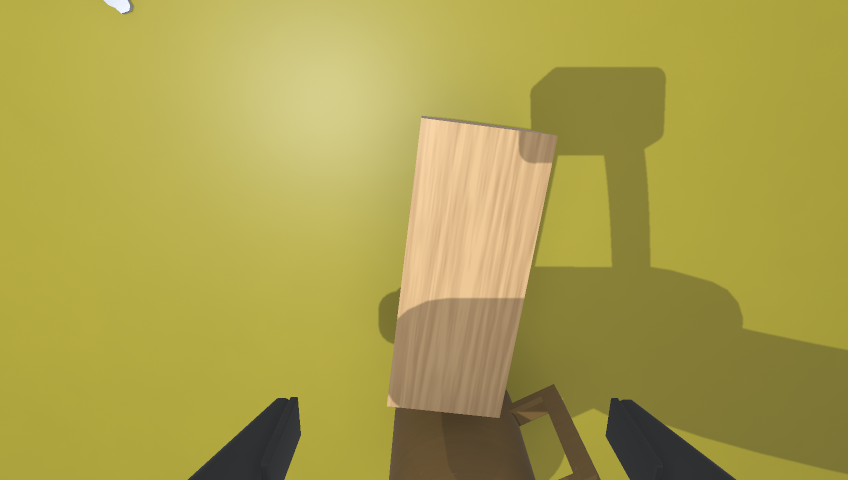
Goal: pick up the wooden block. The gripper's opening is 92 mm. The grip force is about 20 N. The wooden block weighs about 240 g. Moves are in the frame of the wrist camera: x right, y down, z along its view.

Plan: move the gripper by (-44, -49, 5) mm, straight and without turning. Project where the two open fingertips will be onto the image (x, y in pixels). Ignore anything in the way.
(162, 251) and (460, 252)

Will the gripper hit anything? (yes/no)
no

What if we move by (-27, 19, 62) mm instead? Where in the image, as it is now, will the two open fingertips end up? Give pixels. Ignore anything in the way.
(278, 403) and (488, 404)

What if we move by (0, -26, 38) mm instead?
(327, 309) and (566, 310)

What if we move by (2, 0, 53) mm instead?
(341, 365) and (560, 366)

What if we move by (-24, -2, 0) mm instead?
(218, 409) and (525, 411)

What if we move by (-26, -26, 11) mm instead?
(229, 321) and (514, 323)

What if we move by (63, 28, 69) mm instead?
(482, 417) and (684, 418)

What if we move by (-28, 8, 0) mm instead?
(206, 441) and (514, 442)
